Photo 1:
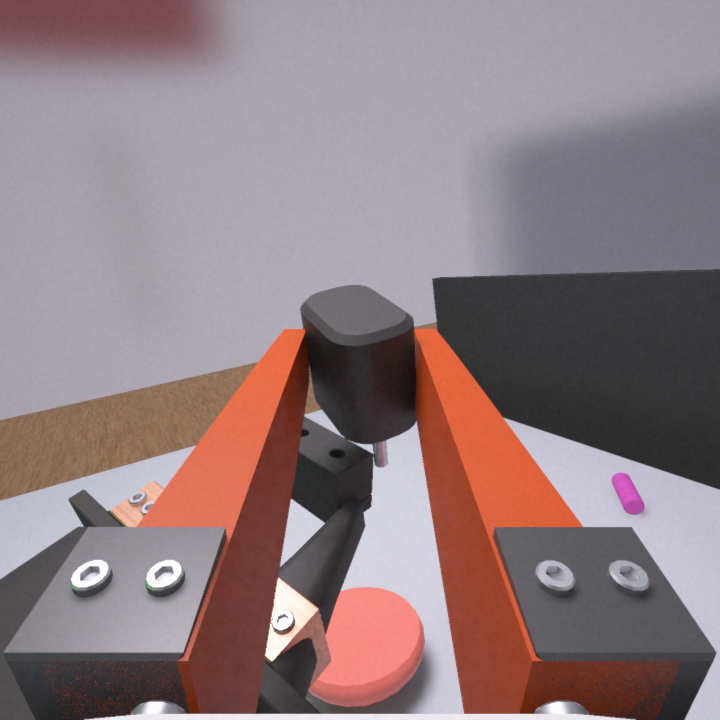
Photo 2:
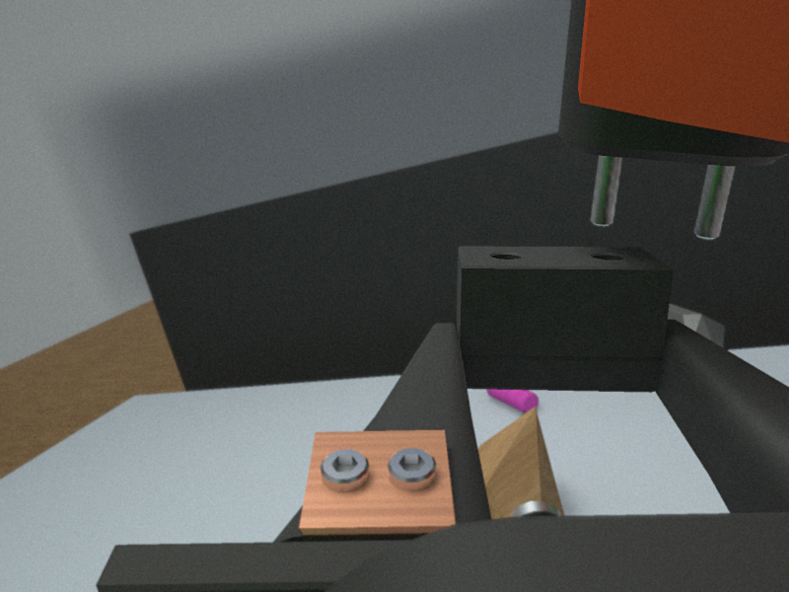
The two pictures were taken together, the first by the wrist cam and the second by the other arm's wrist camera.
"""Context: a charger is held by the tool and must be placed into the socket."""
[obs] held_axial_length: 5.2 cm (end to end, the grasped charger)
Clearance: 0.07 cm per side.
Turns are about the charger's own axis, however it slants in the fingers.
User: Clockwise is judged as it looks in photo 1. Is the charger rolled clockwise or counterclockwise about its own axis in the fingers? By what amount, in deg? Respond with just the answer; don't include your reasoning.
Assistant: 26 degrees counterclockwise
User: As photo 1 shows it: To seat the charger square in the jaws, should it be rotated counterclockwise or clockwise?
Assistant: clockwise
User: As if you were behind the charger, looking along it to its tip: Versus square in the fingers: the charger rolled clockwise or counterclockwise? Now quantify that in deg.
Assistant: 26 degrees counterclockwise
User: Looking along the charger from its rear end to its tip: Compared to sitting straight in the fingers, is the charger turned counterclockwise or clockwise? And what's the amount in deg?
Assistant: 26 degrees counterclockwise
